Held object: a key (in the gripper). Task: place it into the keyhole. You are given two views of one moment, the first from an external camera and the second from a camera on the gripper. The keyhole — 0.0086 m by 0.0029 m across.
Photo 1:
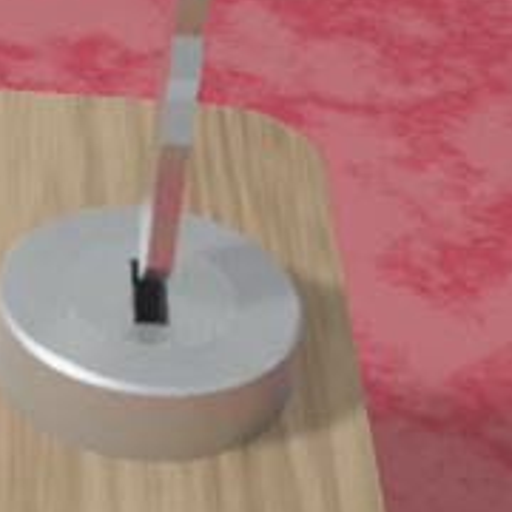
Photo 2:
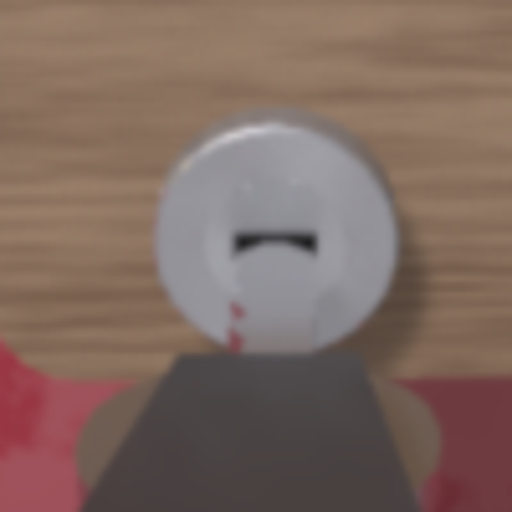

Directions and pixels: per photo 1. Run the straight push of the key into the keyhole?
Yes. It's lined up and straight, so guide it straight in.
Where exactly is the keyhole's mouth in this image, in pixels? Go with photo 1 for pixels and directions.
(149, 292)
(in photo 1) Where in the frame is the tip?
(153, 270)
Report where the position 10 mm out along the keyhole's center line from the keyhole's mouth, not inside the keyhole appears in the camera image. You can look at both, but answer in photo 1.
(163, 190)
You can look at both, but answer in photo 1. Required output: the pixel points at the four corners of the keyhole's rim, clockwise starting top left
(129, 259), (165, 261), (170, 326), (133, 324)
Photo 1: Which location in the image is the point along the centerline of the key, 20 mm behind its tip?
(181, 58)
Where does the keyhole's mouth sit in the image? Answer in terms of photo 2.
(275, 246)
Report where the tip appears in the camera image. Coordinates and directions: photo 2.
(274, 254)
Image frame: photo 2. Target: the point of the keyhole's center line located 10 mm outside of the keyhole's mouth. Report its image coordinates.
(272, 283)
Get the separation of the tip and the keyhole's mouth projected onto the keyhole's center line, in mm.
2 mm
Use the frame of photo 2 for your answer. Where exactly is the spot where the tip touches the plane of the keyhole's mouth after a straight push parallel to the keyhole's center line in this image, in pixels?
(275, 246)
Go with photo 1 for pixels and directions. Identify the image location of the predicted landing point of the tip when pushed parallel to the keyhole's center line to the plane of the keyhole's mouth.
(150, 292)
